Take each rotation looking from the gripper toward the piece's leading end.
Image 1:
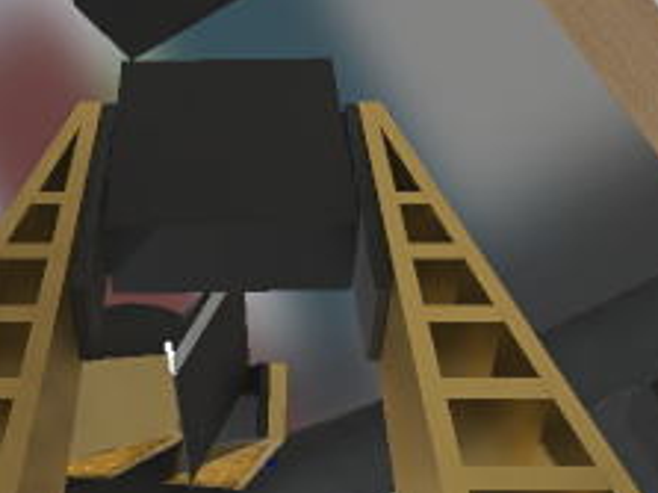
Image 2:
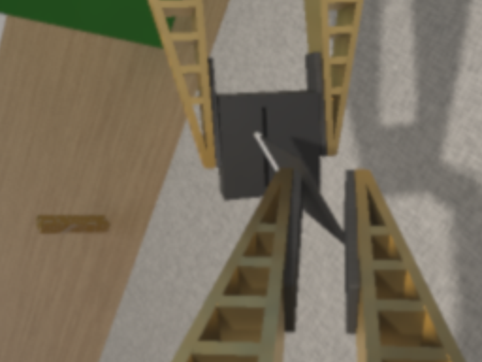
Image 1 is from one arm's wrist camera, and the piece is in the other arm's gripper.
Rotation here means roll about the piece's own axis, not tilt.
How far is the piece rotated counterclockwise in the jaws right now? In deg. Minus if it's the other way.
31

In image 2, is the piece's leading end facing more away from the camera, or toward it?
away

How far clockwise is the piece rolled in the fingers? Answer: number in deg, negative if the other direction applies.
-31

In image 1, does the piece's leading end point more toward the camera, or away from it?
toward
